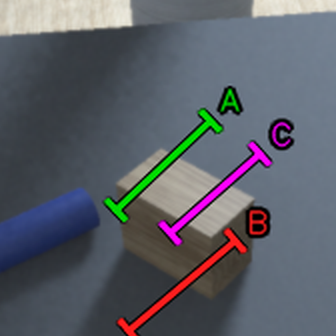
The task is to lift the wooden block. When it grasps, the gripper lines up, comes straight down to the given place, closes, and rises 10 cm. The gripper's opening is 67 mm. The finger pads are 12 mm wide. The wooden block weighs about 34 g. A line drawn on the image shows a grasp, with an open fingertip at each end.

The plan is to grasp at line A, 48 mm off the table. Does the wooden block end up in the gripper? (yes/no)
no
